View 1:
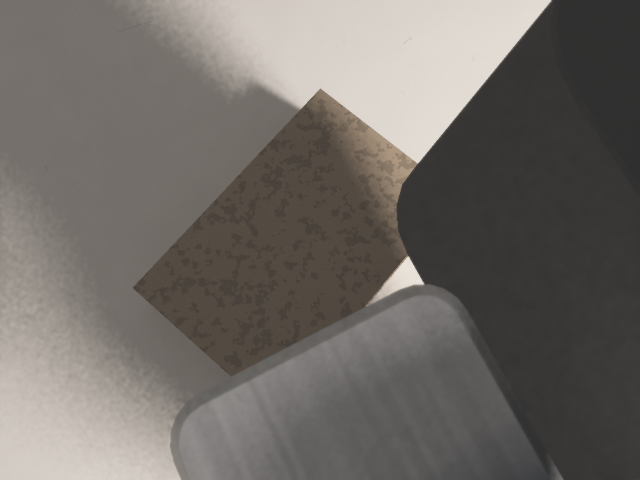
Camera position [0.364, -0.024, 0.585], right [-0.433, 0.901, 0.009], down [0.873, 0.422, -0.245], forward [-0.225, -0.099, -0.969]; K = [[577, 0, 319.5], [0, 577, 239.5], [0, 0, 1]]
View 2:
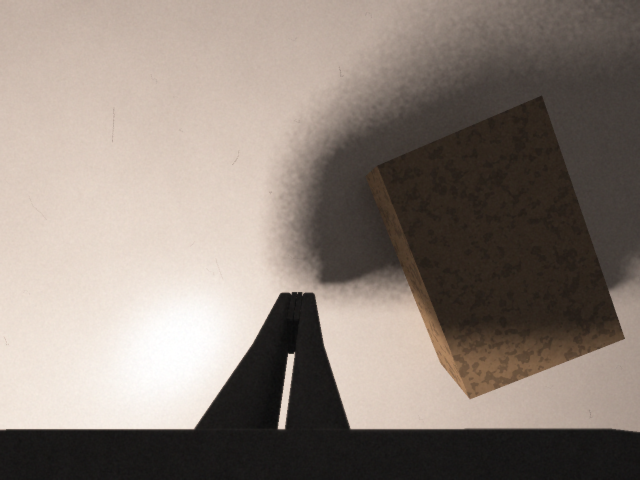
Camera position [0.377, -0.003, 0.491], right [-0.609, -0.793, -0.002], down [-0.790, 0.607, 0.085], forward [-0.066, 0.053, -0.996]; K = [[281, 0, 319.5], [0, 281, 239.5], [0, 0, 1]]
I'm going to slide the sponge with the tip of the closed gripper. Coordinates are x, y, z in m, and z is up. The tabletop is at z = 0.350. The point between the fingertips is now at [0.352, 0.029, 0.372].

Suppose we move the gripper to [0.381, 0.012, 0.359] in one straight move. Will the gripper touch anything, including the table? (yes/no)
no

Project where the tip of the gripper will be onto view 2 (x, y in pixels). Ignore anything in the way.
[290, 229]

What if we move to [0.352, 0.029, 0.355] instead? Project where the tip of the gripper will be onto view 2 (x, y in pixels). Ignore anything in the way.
[300, 296]

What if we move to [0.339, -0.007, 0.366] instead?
[380, 278]
